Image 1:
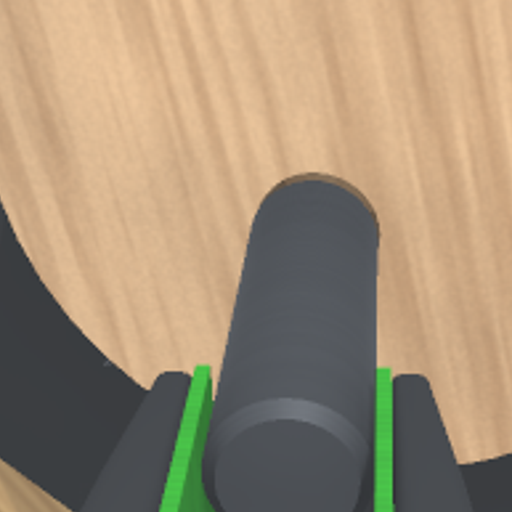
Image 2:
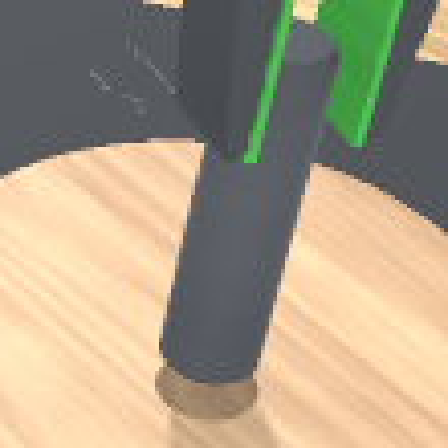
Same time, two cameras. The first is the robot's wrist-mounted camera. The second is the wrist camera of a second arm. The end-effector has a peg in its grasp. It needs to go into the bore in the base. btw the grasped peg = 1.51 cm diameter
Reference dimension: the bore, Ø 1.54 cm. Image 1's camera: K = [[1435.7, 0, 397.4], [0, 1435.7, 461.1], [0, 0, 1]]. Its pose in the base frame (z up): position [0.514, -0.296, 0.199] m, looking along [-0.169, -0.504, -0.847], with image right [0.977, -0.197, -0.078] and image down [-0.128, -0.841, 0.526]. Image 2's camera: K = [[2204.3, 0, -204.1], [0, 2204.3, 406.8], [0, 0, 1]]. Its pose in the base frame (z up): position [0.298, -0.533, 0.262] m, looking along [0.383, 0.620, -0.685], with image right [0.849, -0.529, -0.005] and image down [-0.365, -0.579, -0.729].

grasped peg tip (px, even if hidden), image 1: (314, 237)
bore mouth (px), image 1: (317, 233)
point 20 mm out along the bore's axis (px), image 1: (294, 304)
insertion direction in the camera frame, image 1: [0.08, -0.53, 0.85]
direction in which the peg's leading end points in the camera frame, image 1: [-0.01, -0.51, 0.86]
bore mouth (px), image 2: (206, 386)
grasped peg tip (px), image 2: (207, 358)
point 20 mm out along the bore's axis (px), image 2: (223, 284)
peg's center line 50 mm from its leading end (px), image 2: (278, 71)
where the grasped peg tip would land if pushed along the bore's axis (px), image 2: (203, 380)
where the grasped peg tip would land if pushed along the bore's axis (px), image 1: (318, 222)

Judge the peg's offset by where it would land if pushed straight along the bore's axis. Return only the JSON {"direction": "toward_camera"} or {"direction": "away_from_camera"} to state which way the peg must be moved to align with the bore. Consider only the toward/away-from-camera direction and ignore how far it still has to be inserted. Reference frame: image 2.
{"direction": "toward_camera"}

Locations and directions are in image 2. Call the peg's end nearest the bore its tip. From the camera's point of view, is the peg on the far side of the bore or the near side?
The far side

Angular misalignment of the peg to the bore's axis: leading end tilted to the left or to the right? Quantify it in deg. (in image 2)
left, 4 deg

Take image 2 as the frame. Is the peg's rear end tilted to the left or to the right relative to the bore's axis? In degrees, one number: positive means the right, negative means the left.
4

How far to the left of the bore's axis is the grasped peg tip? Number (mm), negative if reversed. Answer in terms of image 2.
0.5

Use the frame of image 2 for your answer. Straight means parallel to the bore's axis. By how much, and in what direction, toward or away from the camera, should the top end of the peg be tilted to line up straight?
4° toward the camera

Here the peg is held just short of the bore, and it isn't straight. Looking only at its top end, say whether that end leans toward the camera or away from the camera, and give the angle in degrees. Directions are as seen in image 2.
Away from the camera, 4°

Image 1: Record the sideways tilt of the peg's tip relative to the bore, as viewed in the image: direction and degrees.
Left, 4°
